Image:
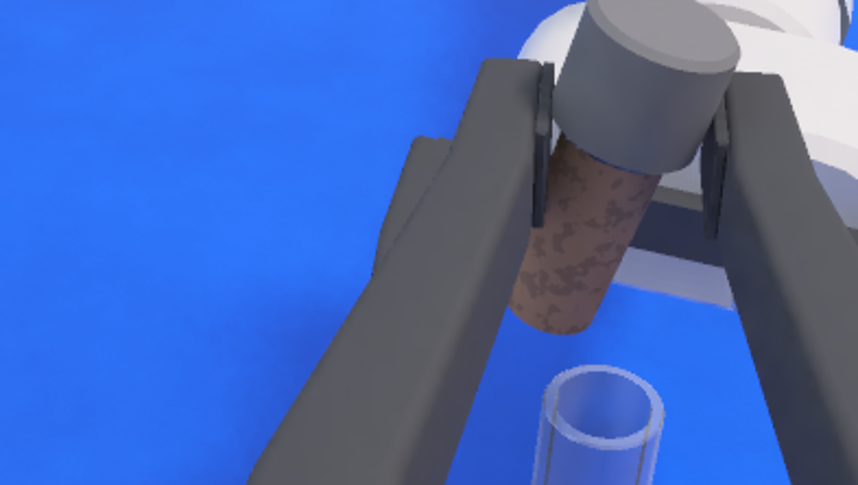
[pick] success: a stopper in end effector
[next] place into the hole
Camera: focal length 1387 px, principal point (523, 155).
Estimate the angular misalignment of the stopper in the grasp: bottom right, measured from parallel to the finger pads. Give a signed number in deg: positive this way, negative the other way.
-16
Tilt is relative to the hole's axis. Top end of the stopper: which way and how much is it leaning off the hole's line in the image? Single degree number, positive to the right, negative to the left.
12°
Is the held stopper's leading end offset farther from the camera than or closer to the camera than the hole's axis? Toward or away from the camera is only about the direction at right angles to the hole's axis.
closer
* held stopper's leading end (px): (548, 302)
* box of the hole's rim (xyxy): [555, 371, 651, 438]
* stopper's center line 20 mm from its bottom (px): (595, 191)
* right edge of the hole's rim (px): (652, 411)
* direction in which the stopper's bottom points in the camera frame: [-0.30, 0.79, 0.53]
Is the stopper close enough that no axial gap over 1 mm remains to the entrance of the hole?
no
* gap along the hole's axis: 20.4 mm
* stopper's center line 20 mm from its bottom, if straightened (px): (563, 184)
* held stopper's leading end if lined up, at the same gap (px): (621, 297)
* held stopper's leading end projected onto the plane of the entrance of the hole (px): (535, 410)
